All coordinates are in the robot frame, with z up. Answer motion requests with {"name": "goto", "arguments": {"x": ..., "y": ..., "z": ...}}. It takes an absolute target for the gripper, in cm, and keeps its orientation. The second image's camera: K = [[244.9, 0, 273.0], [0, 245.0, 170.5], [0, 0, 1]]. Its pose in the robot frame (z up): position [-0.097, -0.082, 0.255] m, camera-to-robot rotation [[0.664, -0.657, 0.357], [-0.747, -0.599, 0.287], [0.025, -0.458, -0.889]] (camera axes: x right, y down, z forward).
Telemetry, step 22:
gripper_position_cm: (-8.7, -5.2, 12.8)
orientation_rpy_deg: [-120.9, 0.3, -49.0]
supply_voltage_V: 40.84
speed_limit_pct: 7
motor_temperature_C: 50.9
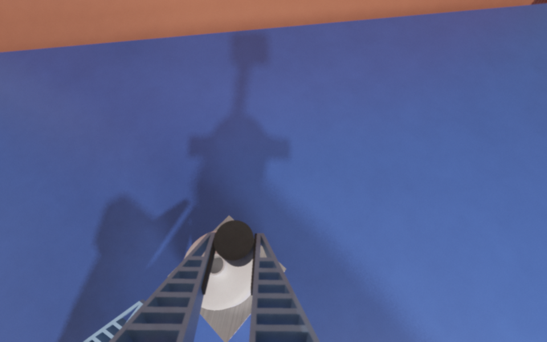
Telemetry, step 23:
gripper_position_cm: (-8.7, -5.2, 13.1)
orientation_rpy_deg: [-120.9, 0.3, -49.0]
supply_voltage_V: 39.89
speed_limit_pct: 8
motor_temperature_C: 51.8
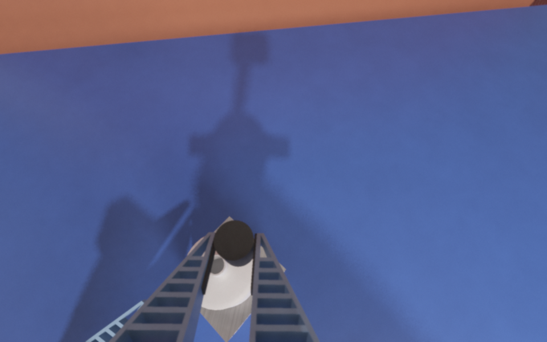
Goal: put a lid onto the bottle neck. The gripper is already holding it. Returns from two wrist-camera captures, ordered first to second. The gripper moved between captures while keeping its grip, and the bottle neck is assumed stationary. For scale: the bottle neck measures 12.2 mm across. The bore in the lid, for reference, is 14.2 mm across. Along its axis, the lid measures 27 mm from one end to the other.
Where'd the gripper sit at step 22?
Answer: (-8.7, -5.2, 12.8)
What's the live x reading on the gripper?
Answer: -8.7
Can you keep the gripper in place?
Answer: {"name": "goto", "arguments": {"x": -8.7, "y": -5.2, "z": 13.1}}
